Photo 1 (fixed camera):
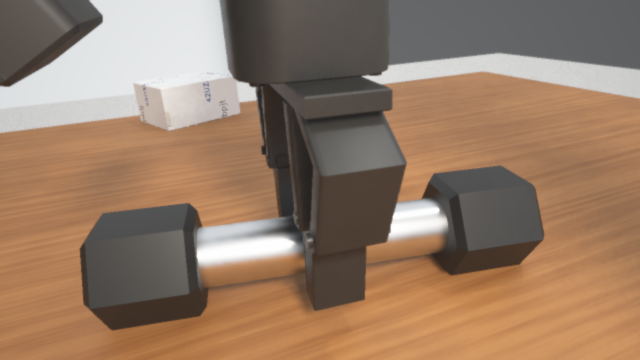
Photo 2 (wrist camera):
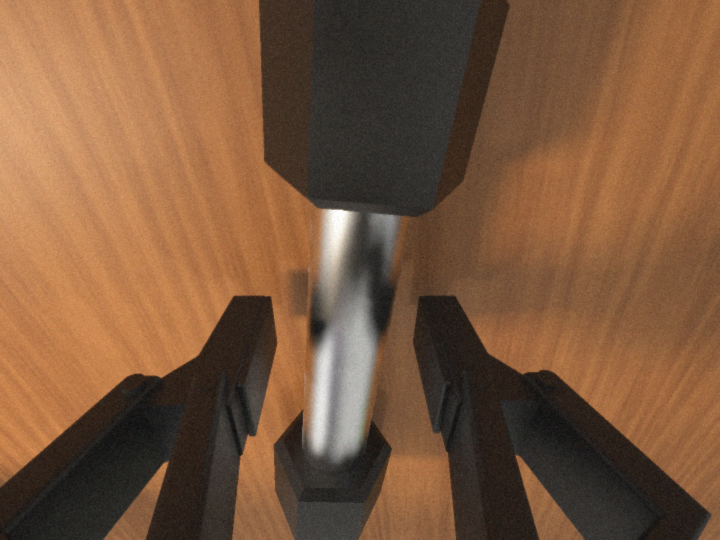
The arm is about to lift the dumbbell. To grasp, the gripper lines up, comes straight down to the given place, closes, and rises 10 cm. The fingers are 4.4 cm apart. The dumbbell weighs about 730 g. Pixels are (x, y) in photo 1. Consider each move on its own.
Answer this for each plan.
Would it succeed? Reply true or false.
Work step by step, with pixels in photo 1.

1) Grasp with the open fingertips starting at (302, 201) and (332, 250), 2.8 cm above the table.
Way in: clear.
The fingers overlap it by 0.3 cm from their tips.
They meet a corner or a slope.
That's too steep for friction to hold.
Answer: false

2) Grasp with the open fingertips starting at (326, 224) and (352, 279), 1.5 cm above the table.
Way in: clear.
The fingers overlap it by 1.6 cm from their tips.
Width at the pads: 2.4 cm
Once gripped, the pads press on it head-on.
Weight: about 730 g
Center of mass: (324, 240), 0.5 cm horizontally from the middle of where it's gripped
The pads can hold that.
Answer: true
